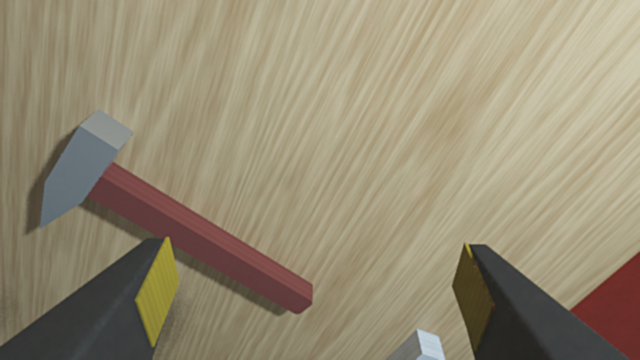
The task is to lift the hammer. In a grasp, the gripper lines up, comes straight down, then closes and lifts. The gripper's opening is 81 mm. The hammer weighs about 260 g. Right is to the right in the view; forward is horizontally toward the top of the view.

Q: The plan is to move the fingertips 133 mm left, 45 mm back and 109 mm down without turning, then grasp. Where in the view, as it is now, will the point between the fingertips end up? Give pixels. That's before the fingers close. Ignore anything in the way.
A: (88, 182)

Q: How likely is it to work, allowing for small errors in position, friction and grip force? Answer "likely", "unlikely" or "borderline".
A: borderline
